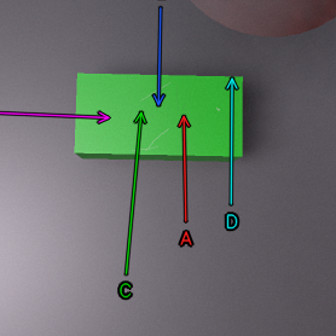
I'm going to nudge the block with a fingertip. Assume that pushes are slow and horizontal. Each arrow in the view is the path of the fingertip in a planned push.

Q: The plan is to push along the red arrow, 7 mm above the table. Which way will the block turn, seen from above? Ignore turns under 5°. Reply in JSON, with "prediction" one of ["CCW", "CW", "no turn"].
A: {"prediction": "CCW"}
